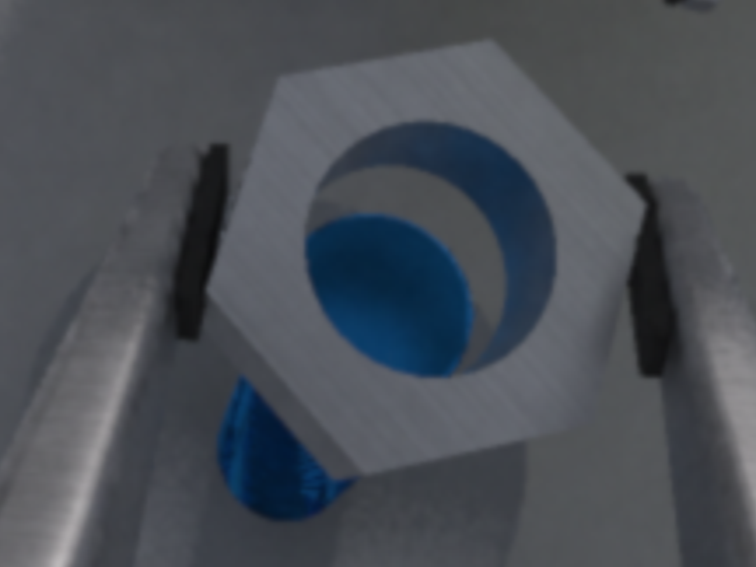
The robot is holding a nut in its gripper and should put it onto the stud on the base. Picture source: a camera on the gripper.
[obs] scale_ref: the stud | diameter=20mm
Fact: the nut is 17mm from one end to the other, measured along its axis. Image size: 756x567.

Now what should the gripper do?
Swing the nut's top 8° up in the image, pivoting on its leading end. Then guide it straight on.
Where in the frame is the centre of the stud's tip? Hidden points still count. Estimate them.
(375, 306)
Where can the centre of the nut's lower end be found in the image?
(394, 277)
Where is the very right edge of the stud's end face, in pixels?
(467, 309)
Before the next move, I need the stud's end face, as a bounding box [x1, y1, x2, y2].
[283, 216, 467, 400]
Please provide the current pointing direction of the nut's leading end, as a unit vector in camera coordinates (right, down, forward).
[-0.12, 0.32, 0.94]
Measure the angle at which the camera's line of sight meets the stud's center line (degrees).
18
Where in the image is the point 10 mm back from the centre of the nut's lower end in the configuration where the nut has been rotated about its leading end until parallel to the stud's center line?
(415, 244)
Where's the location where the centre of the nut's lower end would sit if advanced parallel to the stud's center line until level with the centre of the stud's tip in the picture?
(376, 306)
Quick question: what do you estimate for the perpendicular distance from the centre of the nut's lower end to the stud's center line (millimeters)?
0
